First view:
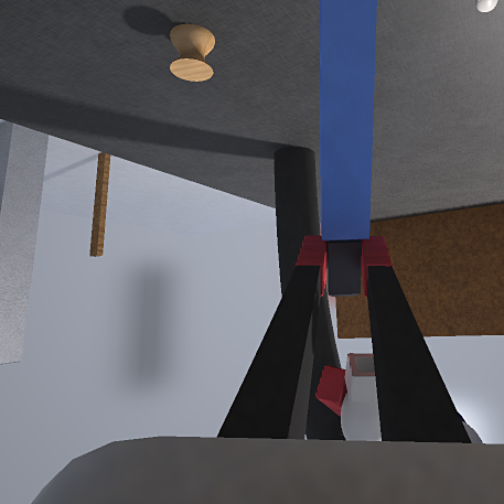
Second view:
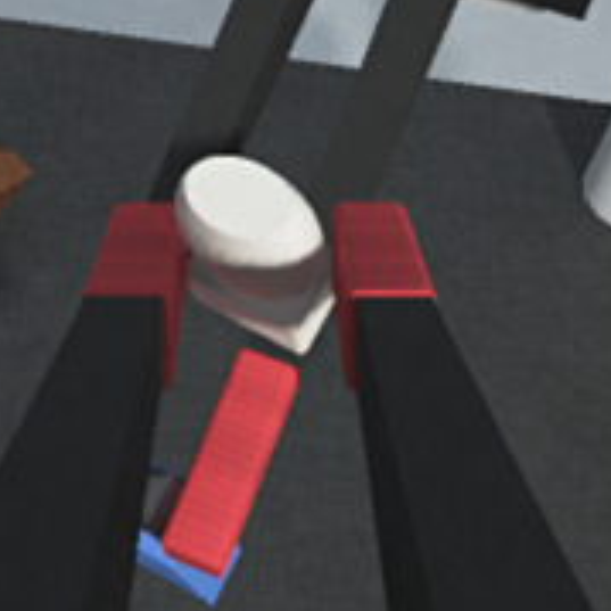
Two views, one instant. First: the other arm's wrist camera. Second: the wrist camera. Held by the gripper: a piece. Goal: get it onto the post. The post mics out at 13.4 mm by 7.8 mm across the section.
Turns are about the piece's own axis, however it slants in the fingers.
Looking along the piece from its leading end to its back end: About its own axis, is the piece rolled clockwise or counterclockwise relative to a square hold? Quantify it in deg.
counterclockwise, 30°
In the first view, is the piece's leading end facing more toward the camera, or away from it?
toward
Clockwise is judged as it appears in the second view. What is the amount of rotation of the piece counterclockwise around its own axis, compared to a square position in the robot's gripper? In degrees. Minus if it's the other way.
-30
